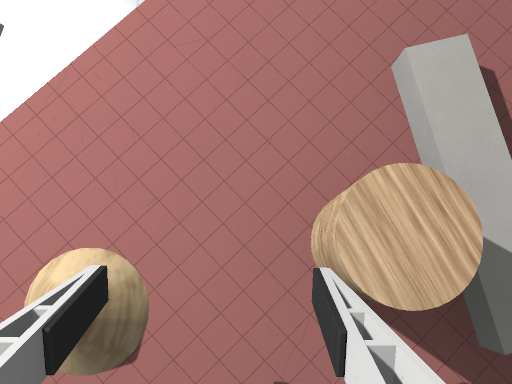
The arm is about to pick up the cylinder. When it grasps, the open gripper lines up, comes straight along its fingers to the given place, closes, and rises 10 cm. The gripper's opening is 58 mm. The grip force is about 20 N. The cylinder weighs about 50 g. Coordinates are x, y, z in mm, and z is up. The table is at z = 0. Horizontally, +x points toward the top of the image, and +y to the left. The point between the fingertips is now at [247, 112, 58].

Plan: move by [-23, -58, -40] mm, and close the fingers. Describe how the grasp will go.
The fingers miss it, and close on air.

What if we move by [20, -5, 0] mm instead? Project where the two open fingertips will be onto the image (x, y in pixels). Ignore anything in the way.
[129, 212] and [327, 215]

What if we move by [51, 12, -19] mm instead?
[99, 129] and [267, 132]

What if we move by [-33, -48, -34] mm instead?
[272, 372] and [436, 373]

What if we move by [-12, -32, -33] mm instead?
[226, 313] and [388, 314]
